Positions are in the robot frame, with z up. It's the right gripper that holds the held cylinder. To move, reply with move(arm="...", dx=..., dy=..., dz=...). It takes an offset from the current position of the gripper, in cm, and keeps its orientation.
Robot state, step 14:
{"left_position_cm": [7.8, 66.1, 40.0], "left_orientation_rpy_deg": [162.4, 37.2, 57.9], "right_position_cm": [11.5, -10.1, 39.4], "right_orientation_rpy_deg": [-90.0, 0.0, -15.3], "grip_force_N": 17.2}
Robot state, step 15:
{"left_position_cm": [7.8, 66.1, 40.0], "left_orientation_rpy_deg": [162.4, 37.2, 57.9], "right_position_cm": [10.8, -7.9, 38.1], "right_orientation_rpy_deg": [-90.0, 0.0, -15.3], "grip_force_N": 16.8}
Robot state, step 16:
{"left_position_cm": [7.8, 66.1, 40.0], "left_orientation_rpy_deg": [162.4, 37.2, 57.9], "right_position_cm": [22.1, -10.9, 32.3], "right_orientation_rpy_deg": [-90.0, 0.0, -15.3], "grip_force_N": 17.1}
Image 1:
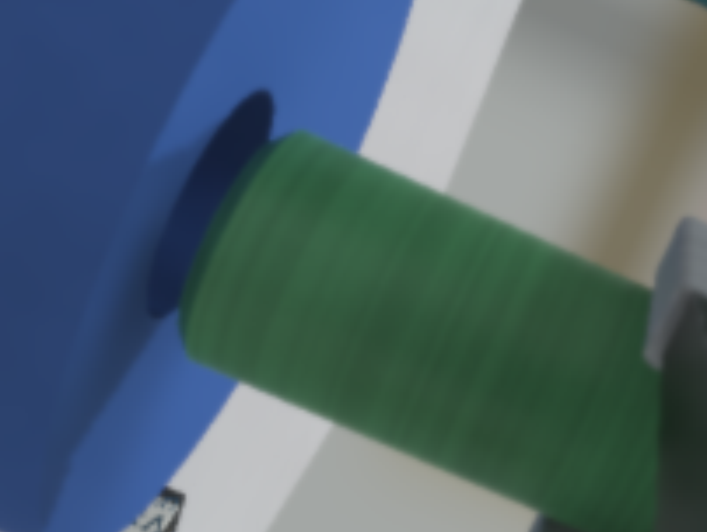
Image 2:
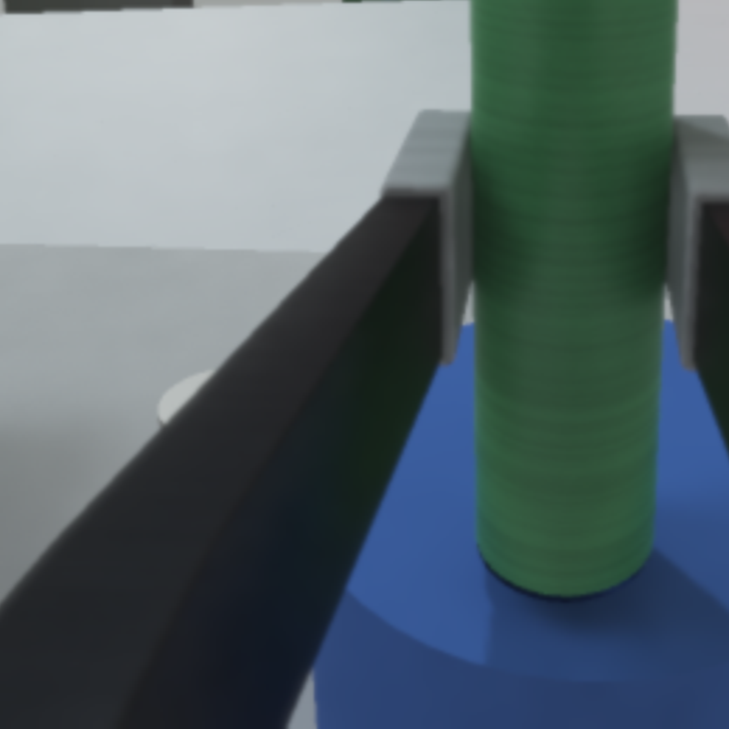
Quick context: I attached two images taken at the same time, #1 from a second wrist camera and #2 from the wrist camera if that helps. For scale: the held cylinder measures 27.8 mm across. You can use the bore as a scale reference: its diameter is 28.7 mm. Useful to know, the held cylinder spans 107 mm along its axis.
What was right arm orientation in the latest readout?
[-90.0, 0.0, -15.3]
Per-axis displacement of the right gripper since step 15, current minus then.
[11.3, -3.0, -5.8]
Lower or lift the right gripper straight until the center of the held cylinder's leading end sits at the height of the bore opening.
move(arm="right", dx=0.0, dy=0.0, dz=-0.5)
